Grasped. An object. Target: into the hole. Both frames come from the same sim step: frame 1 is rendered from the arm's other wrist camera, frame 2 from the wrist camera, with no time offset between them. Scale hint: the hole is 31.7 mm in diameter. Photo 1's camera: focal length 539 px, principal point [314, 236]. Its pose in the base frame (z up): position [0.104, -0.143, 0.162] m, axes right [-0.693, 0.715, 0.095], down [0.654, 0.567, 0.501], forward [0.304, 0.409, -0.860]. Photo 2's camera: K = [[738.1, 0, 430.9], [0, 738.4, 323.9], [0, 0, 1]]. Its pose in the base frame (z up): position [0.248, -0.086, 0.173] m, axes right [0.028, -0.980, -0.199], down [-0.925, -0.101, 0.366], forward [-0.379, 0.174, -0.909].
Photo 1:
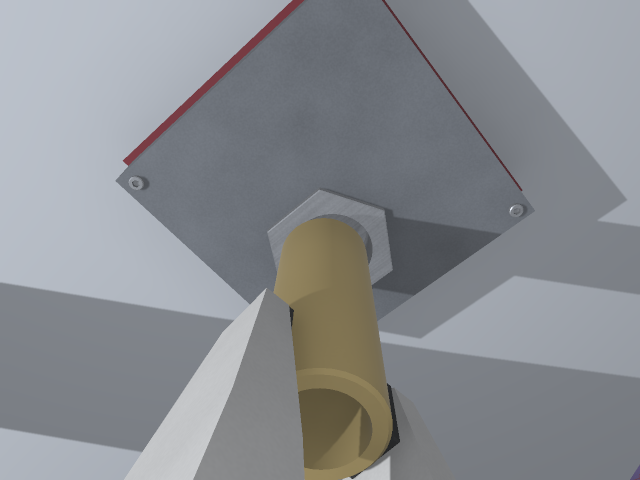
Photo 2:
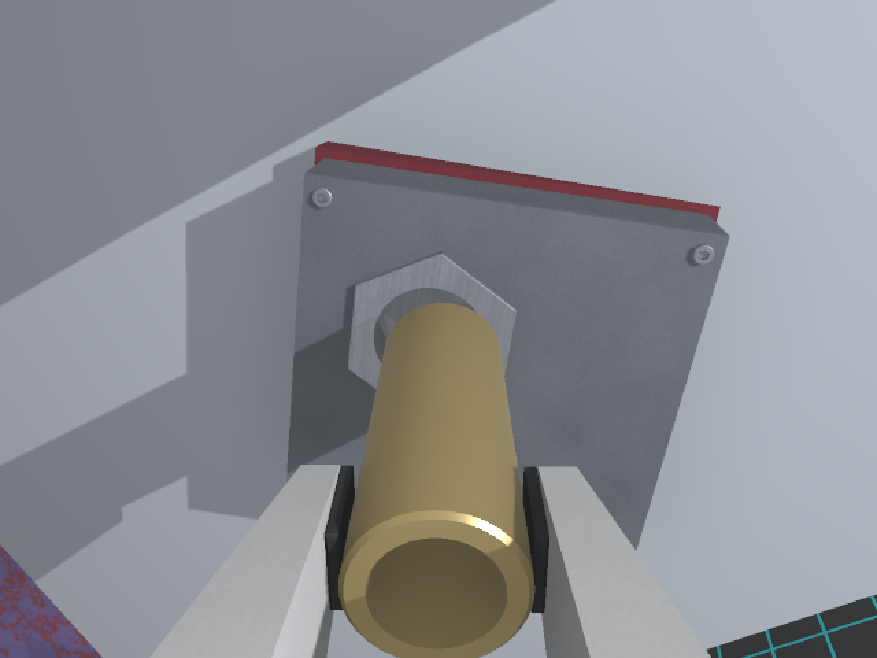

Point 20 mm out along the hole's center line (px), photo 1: [334, 278]
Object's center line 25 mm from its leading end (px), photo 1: [323, 291]
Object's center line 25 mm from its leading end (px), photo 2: [441, 403]
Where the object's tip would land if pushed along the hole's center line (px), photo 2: [445, 341]
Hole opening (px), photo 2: [429, 341]
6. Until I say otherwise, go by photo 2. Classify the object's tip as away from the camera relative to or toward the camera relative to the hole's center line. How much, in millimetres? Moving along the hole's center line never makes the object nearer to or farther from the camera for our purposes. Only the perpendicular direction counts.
1 mm toward
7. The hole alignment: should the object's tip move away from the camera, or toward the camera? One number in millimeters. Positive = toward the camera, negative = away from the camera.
-1
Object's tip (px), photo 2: [442, 357]
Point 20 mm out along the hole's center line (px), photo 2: [421, 373]
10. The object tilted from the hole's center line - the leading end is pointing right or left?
Left
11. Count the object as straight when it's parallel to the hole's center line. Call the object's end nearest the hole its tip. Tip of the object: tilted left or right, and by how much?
Left by 4°
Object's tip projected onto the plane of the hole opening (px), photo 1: [322, 245]
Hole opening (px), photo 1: [331, 251]
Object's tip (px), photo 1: [323, 258]
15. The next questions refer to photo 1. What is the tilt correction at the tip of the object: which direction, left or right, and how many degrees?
Left, 3°
